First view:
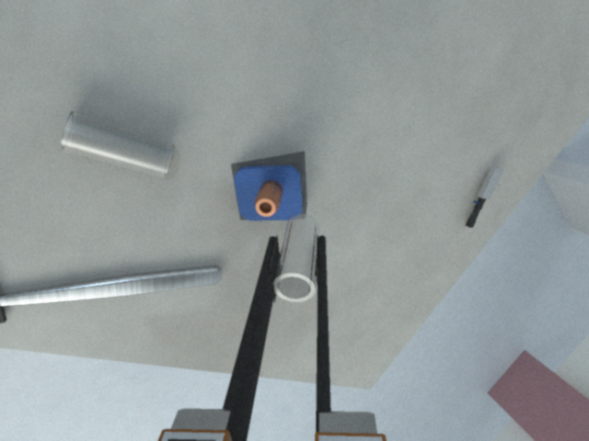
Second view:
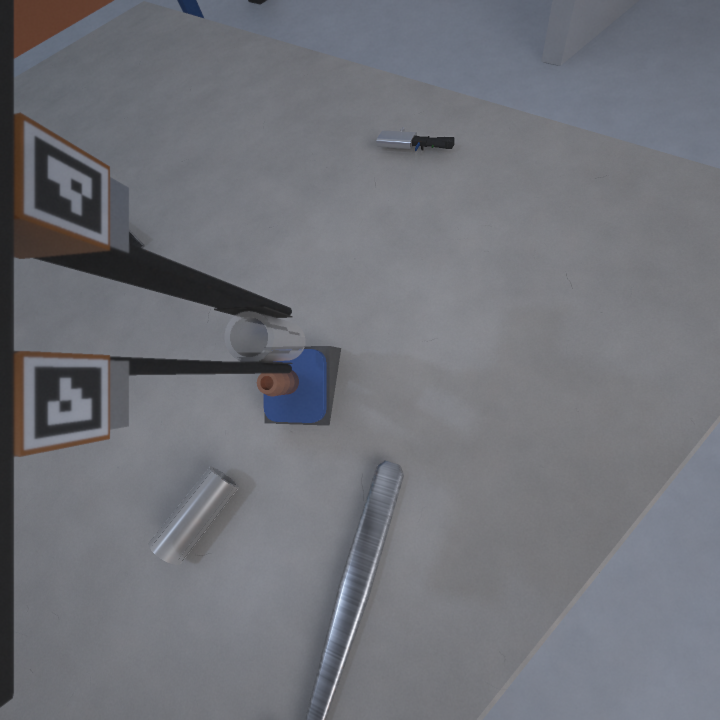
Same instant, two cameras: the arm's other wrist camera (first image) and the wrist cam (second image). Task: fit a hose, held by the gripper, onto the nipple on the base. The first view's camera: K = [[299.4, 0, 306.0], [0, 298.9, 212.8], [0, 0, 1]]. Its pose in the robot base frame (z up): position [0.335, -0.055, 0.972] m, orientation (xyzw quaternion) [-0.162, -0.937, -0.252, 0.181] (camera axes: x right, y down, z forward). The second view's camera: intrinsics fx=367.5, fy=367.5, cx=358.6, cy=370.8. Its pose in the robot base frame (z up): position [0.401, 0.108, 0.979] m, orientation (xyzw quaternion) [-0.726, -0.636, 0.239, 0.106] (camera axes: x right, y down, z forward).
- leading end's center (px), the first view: x=303, y=227
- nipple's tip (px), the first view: x=265, y=207
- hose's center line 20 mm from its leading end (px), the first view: x=299, y=250
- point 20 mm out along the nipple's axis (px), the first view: x=259, y=225
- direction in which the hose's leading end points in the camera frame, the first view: [0.08, -0.58, 0.81]
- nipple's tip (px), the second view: x=266, y=382
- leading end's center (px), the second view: x=286, y=341
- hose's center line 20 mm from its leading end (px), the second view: x=272, y=339
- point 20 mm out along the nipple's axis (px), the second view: x=246, y=384
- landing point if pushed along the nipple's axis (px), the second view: x=288, y=341
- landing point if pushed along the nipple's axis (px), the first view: x=303, y=225
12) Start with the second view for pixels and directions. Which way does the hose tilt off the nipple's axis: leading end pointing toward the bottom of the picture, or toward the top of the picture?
up
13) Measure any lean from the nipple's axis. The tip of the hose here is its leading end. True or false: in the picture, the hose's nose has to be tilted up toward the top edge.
False
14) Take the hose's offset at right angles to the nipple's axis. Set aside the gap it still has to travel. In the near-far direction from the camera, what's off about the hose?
It's too near the camera.
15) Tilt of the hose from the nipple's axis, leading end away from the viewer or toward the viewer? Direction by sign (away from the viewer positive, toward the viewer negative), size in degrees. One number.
7
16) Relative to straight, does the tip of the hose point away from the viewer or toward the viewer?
away
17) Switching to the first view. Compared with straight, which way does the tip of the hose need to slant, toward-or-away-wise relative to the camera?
Away from the camera
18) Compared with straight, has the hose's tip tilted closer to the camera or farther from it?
Closer to the camera.
